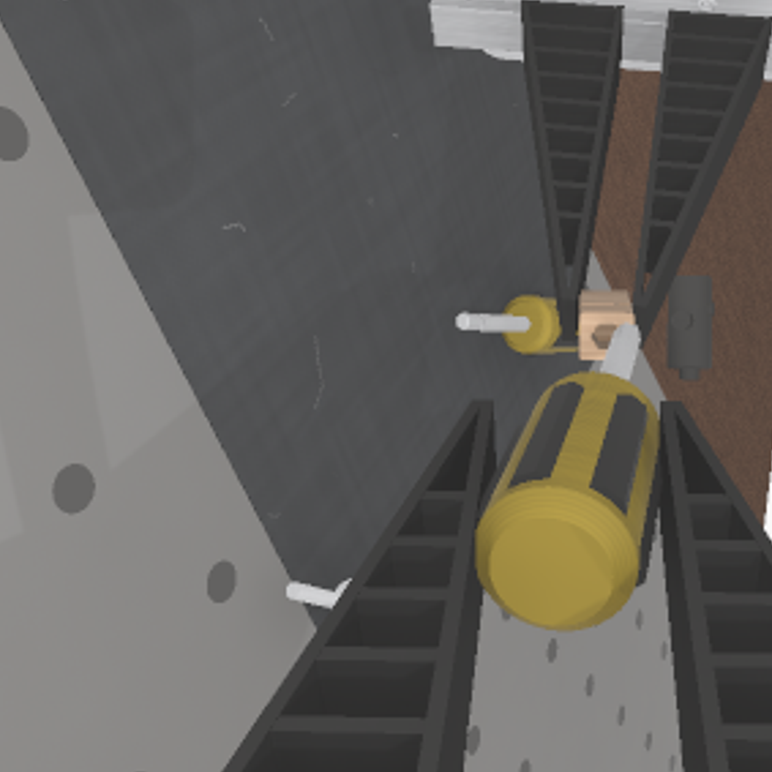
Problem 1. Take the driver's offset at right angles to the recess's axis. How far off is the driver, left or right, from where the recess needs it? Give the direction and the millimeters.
4.7 mm right
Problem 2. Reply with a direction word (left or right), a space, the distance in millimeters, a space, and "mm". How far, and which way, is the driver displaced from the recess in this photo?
right 4.7 mm
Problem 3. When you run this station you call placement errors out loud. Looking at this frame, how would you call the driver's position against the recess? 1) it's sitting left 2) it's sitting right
2
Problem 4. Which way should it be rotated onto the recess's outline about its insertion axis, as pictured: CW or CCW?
CCW
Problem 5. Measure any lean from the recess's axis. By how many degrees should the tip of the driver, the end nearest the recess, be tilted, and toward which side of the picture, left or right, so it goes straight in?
9° to the left
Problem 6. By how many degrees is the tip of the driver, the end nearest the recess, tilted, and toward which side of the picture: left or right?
9° to the right
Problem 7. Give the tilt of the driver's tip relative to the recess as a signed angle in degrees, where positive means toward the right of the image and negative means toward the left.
+9°
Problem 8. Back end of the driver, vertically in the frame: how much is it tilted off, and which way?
5°, down
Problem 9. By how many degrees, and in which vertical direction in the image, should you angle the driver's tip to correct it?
5° down
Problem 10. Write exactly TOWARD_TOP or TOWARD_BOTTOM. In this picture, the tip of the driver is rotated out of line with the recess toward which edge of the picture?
TOWARD_TOP
